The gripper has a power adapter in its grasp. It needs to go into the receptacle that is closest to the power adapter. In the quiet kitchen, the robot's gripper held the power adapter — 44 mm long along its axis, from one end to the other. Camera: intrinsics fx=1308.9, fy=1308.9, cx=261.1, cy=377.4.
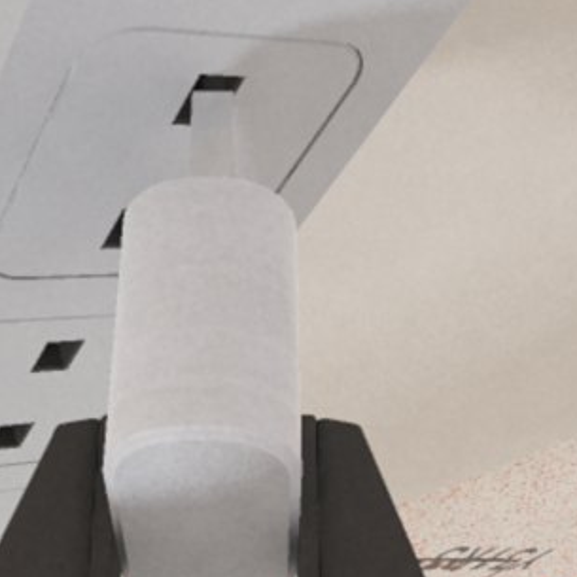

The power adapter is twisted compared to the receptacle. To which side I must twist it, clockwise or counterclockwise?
Clockwise

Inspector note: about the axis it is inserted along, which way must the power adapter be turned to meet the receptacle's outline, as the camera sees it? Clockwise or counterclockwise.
clockwise

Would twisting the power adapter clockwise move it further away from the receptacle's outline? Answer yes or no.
No

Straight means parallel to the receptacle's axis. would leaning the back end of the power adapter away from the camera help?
yes

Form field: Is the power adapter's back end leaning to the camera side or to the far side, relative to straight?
The back end leans 13.9° to the camera side.

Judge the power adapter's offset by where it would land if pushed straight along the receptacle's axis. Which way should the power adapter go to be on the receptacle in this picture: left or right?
left

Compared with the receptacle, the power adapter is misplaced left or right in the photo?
Right

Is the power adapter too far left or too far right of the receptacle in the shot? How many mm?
Right, 4.2 mm

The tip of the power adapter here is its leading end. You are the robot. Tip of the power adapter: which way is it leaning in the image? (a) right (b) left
a

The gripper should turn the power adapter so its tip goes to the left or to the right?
So the tip goes to the left.
